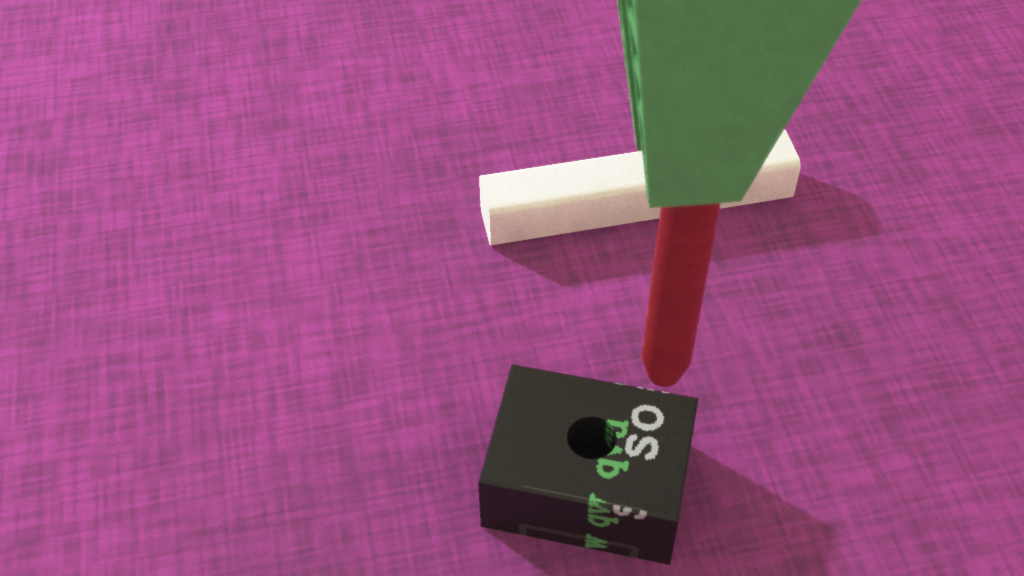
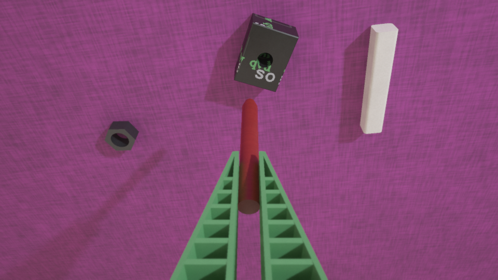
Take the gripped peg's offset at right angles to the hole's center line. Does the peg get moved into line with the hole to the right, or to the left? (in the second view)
right

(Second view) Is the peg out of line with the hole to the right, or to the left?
left

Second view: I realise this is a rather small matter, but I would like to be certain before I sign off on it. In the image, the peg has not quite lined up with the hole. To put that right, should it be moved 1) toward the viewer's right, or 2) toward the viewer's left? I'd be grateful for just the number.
1

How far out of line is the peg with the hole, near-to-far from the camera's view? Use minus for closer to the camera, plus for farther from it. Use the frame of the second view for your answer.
+8.7 mm
